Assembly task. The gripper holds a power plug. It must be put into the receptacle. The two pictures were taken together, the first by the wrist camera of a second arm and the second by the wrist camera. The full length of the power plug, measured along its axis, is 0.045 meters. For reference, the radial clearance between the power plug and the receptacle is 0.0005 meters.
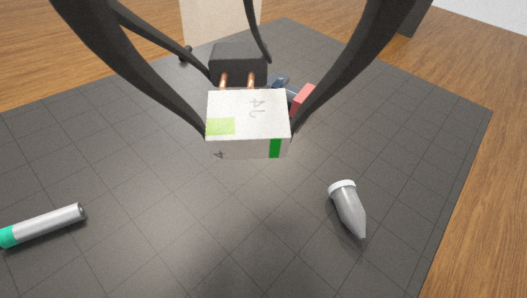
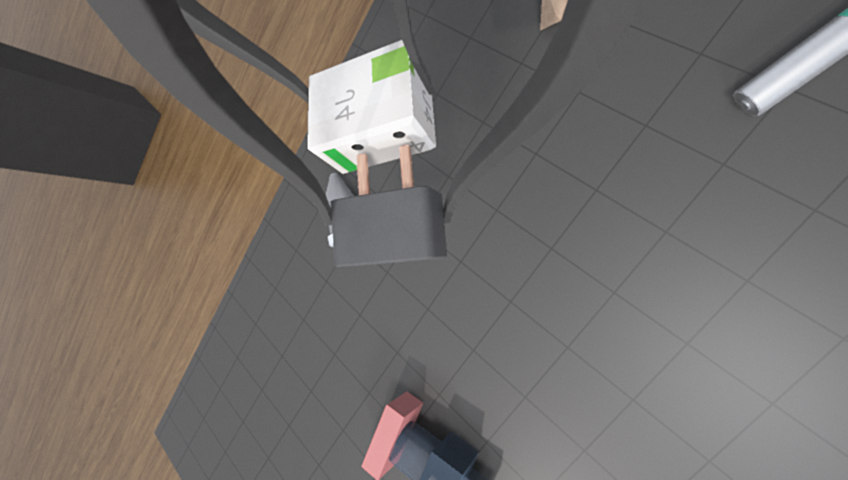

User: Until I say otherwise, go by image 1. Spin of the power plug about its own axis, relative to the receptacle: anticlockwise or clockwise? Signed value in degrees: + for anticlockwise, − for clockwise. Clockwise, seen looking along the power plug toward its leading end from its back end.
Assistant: -2
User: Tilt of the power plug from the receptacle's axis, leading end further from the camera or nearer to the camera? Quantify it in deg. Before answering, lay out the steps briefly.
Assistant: Leading end at (236, 89)
30 mm back along its center line: (239, 65)
If it were straight, that would be at (236, 58)
The difference has a component of 6.9 px further from the camera
At about 1.09 px/mm, that's 6.9 / 1.09 = 6.3 mm
Its back end leans asin(6.3 / 30) = 12° that way, so its leading end points nearer to the camera
Answer: 12 degrees nearer
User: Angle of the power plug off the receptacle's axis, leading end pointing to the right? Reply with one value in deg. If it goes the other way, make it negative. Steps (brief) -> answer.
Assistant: Leading end at (236, 89)
30 mm back along its center line: (239, 65)
If it were straight, that would be at (236, 58)
The difference has a component of 3.5 px to the right
At about 1.37 px/mm, that's 3.5 / 1.37 = 2.6 mm
Its back end leans asin(2.6 / 30) = 5° that way, so its leading end points to the left
Answer: -5
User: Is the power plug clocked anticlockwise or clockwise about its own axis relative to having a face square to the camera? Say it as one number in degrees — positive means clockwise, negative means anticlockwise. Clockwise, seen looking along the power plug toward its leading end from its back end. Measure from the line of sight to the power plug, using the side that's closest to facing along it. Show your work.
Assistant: Across its leading end, its midline runs from (218, 89) to (253, 89)
Square to the camera, that would run from (218, 86) to (253, 92)
So it's rolled about 13° clockwise
Answer: 13
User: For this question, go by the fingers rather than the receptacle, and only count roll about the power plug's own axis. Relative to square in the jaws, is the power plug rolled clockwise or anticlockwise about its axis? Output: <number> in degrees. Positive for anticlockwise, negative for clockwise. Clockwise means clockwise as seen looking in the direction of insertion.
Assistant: 23
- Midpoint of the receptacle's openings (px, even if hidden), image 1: (238, 94)
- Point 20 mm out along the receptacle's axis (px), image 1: (238, 72)
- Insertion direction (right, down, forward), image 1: [0.04, 0.88, -0.47]
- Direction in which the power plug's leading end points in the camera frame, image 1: [-0.03, 0.76, -0.65]
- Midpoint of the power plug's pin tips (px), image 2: (382, 150)
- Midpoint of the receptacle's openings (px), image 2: (377, 141)
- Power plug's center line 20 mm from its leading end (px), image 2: (386, 200)
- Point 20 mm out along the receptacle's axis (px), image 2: (379, 186)
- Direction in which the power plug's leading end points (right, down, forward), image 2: [-0.08, -0.99, 0.06]
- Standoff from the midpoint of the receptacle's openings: 4.7 mm
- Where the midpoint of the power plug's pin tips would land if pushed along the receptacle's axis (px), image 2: (382, 140)
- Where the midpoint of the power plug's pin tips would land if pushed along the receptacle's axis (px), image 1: (235, 94)
